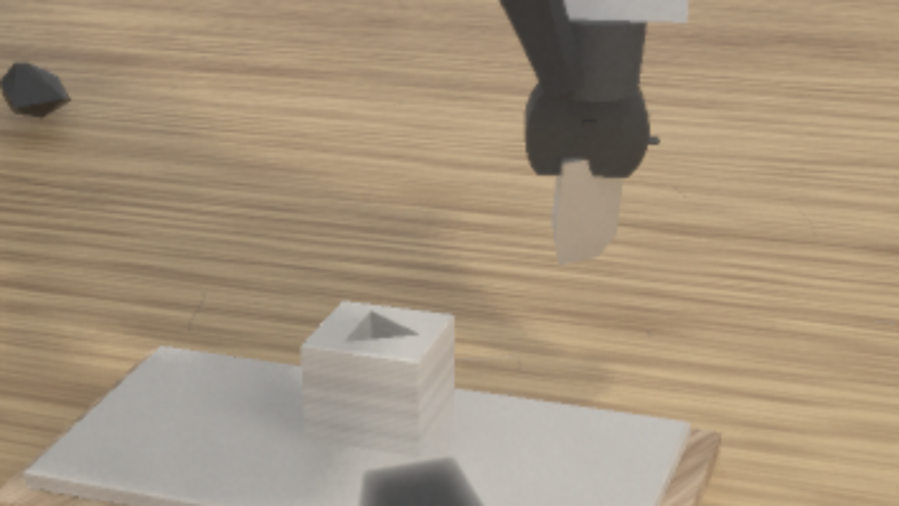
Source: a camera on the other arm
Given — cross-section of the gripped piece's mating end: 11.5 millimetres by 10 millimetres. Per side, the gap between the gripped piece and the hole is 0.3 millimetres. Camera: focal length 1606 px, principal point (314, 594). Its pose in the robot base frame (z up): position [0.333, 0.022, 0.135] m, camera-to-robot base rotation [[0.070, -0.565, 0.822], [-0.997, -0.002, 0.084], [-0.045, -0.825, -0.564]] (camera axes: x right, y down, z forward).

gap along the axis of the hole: 7.6 mm
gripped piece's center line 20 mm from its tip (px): (585, 134)
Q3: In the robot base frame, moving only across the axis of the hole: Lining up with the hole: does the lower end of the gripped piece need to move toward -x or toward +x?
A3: -x
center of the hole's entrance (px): (378, 329)
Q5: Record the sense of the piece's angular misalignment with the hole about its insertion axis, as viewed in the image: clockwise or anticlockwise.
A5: anticlockwise
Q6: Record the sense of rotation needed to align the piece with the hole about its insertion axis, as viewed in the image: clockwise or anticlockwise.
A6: clockwise
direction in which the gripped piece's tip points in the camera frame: [0.00, 0.80, 0.60]
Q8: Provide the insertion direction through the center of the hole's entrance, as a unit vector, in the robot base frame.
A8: [0.00, 0.00, -1.00]
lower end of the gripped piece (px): (571, 255)
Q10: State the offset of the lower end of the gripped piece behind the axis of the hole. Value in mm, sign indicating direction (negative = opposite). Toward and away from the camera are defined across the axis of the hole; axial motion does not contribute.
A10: 10.6
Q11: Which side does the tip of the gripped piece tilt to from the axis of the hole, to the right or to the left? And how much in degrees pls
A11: 3 deg left
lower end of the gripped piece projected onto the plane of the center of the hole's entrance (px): (569, 300)
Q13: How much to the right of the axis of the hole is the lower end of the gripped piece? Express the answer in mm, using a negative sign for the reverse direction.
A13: 30.6
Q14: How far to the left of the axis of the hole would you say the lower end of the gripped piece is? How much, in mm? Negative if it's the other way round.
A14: -30.6
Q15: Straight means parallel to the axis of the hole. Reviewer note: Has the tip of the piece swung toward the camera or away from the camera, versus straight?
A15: The tip has swung 2° away from the camera.
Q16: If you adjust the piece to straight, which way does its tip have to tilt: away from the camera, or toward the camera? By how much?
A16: Toward the camera, 2 degrees
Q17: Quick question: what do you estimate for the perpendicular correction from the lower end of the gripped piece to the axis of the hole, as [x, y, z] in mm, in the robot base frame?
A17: [-10.0, 30.8, 0.0]
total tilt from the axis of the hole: 4 deg
